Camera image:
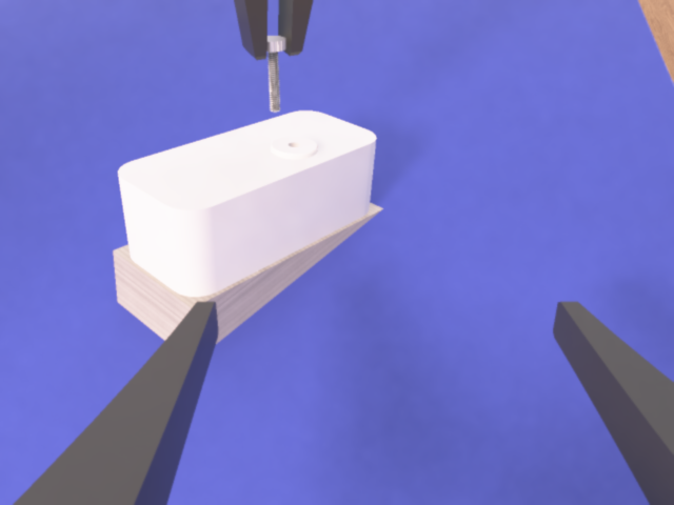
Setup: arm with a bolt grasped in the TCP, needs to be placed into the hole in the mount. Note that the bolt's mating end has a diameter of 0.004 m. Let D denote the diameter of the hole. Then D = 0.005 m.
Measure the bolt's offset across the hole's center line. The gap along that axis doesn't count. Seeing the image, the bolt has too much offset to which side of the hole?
The left
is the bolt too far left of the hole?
yes
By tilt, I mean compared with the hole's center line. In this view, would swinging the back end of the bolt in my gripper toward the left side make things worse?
Yes
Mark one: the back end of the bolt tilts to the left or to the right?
left
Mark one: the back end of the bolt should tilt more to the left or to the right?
right
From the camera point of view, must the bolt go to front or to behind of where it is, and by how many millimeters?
To front, 7 mm
